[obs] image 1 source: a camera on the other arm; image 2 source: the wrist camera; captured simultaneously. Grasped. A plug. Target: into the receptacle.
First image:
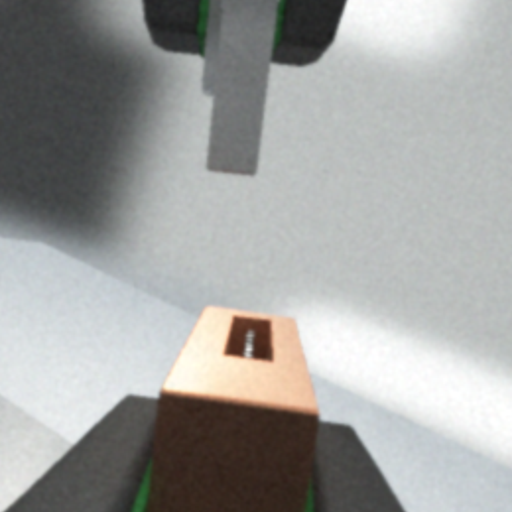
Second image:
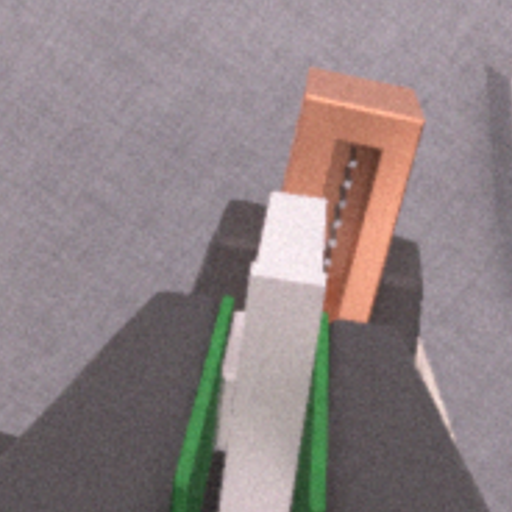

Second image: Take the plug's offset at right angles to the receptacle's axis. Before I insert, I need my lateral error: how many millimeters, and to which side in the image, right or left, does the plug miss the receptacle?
4.9 mm, left

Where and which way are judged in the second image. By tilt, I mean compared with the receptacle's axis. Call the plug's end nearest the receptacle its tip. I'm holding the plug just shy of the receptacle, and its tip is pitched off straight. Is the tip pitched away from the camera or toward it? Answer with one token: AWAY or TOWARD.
TOWARD

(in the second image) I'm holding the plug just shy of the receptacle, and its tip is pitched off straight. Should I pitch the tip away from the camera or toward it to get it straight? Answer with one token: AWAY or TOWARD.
AWAY

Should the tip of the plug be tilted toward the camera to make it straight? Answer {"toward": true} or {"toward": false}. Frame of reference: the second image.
{"toward": false}

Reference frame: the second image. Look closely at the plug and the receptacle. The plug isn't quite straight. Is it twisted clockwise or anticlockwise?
anticlockwise

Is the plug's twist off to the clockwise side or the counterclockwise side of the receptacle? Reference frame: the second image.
counterclockwise
